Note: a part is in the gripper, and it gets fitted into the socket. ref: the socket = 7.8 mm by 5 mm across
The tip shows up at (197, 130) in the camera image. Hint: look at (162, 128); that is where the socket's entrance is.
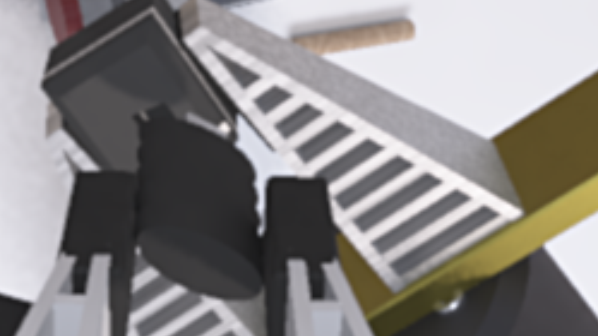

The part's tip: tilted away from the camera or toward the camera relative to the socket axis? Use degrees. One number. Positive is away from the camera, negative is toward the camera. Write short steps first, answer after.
If it were straight, the part would be seen about 25° from end-on
It's seen about 27° from end-on
Its back end leans 27 - 25 = 2° away from the camera, so its tip points toward the camera
Final answer: -2

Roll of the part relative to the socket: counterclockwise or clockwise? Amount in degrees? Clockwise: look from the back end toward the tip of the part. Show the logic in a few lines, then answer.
Across its tip, its midline runs from (180, 121) to (214, 138)
Matched to the socket, that would run from (186, 115) to (208, 144)
So it's rolled about 27° counterclockwise
Final answer: counterclockwise, 27°

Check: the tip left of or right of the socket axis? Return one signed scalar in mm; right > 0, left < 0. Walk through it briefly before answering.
Tip at (197, 130), socket at (162, 128)
Gap along the axis ≈ 7.6 mm
Pushed straight in, it lands at (197, 106)
Its miss has a component of 34.6 px right
Scale that way ≈ 7.38 px/mm
Offset = 34.6 / 7.38 = 4.7 mm
Final answer: 4.7

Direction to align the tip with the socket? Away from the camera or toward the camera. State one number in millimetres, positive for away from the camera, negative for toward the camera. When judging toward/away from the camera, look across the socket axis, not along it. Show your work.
Tip at (197, 130), socket at (162, 128)
Gap along the axis ≈ 7.6 mm
Pushed straight in, it lands at (197, 106)
Its miss has a component of 24.4 px toward the camera
Scale that way ≈ 6.74 px/mm
Offset = 24.4 / 6.74 = 3.6 mm
Final answer: 3.6

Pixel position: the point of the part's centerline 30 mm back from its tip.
(200, 252)

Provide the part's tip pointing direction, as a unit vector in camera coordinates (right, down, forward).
[-0.02, -0.54, 0.84]

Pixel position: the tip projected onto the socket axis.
(160, 153)
